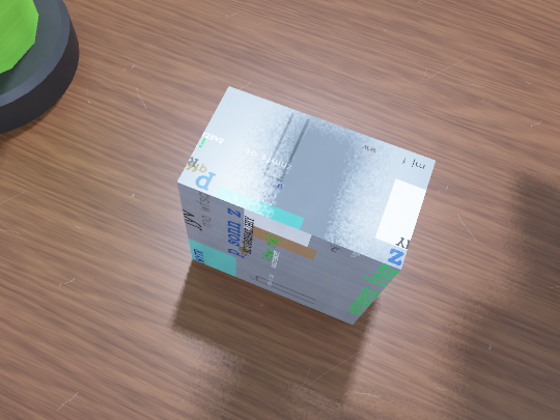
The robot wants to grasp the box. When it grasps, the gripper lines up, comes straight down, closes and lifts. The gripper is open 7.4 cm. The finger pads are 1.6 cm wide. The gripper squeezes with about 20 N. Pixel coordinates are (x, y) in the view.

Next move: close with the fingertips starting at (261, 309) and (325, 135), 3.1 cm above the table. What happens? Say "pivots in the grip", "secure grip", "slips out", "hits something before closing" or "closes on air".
secure grip
